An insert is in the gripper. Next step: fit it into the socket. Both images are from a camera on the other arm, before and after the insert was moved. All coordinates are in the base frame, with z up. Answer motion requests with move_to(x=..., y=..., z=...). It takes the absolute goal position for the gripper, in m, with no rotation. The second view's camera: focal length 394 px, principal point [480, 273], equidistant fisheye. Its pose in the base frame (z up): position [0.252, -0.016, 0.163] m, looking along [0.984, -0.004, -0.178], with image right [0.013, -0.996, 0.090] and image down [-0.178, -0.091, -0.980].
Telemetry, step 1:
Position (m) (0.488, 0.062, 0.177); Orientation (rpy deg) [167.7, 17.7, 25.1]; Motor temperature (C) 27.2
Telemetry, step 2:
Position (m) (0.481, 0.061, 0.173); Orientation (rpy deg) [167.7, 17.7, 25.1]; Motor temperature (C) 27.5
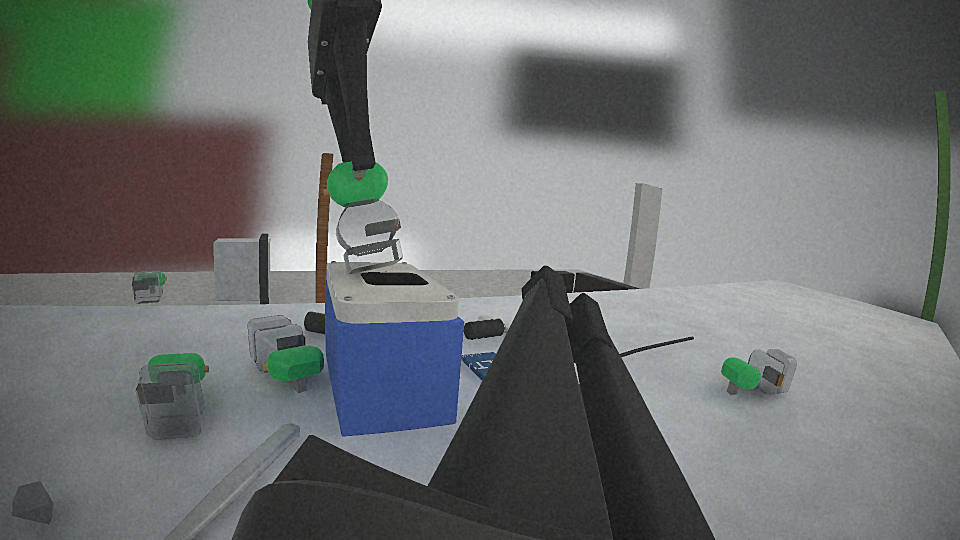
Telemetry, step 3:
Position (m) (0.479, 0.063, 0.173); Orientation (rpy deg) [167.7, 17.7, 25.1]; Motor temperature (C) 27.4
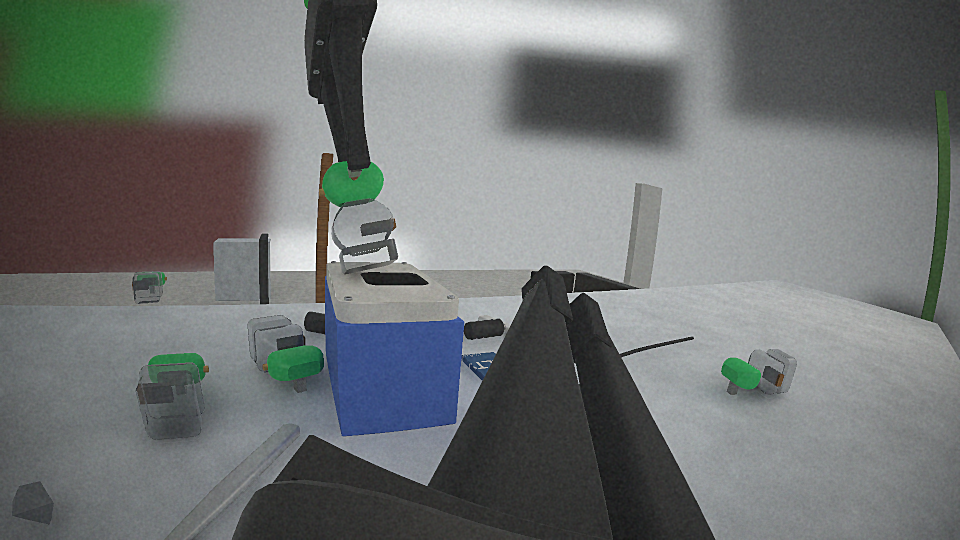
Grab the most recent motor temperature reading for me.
27.4 C

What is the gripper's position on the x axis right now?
0.479
